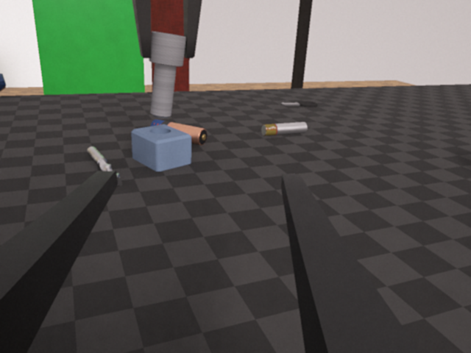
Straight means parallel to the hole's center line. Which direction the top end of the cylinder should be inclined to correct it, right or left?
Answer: It should be inclined to the left.
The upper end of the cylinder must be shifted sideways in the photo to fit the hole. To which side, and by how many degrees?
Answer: Left, 6.7°
